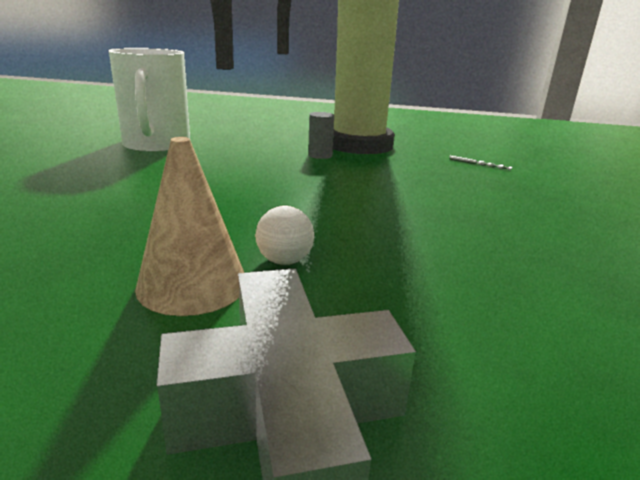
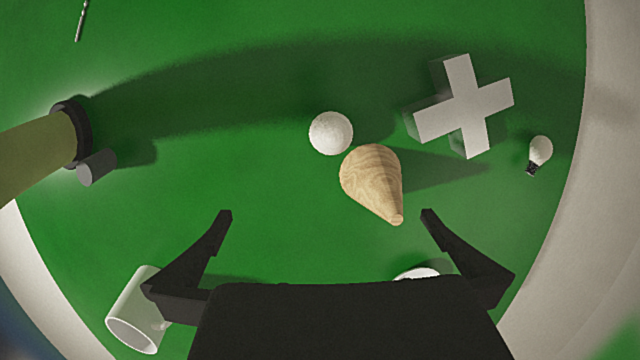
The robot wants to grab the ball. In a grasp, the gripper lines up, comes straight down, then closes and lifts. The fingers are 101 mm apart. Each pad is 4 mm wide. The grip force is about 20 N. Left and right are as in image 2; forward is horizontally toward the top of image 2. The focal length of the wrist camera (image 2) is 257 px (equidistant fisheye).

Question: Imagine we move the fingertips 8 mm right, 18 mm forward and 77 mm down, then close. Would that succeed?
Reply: No.
